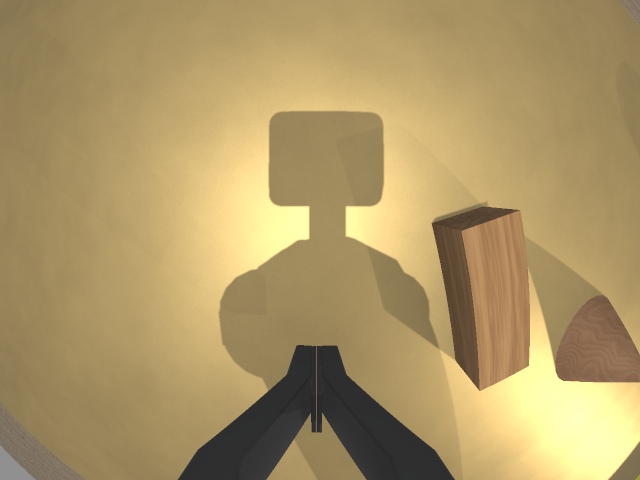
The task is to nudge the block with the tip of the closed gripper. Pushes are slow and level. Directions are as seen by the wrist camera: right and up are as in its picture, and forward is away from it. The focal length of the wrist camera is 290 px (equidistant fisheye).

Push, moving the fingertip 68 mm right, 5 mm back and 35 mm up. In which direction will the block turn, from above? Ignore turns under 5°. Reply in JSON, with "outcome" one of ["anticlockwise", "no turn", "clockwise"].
{"outcome": "clockwise"}

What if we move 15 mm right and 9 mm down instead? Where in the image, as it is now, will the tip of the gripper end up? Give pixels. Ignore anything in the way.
[352, 382]

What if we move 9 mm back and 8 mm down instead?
[316, 391]

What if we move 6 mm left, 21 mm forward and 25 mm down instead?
[305, 391]
